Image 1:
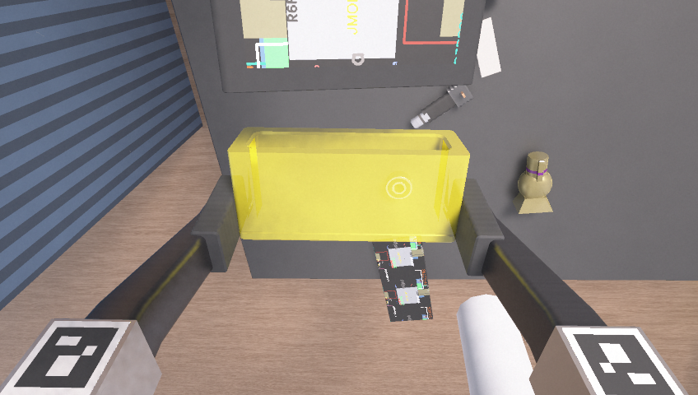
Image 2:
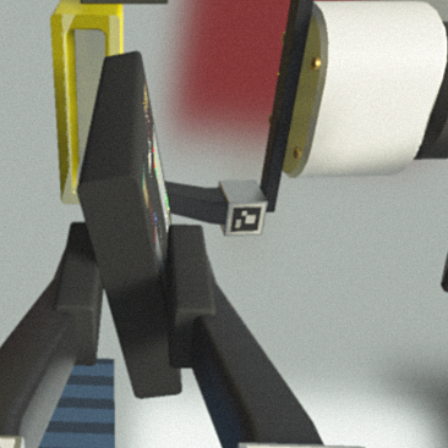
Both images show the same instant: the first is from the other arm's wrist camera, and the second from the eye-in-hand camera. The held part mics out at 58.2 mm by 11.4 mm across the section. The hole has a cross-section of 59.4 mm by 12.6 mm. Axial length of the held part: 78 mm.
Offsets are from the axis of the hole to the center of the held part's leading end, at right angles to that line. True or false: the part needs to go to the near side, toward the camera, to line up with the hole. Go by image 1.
False
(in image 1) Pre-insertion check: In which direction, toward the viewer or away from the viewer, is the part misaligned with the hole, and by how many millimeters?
Toward the viewer, 18 mm
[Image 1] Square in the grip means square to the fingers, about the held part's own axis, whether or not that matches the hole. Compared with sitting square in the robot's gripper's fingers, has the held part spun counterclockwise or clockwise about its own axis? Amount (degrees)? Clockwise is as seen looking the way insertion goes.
counterclockwise, 12.0°
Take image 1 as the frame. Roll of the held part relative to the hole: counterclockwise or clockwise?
counterclockwise
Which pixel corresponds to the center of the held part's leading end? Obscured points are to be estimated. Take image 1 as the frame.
x=350, y=83
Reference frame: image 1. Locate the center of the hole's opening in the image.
x=348, y=140
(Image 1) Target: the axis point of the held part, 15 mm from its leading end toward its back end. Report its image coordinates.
x=352, y=13
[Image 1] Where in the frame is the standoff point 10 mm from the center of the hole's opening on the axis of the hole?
x=349, y=107
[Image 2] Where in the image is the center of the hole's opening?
x=87, y=119
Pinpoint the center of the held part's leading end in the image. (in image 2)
x=139, y=144
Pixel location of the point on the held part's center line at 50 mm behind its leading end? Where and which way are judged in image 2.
x=137, y=229
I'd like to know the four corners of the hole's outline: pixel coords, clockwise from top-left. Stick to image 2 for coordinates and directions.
x=65, y=29, x=105, y=30, x=106, y=194, x=73, y=193
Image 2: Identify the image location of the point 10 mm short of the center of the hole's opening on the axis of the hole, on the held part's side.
x=85, y=130
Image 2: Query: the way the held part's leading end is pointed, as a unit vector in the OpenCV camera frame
[0.02, -0.57, 0.82]
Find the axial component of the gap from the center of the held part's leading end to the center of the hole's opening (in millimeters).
21 mm
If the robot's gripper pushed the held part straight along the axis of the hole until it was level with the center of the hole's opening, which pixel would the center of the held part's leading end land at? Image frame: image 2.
x=140, y=119
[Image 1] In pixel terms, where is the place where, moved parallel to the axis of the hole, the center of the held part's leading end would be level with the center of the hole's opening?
x=349, y=164
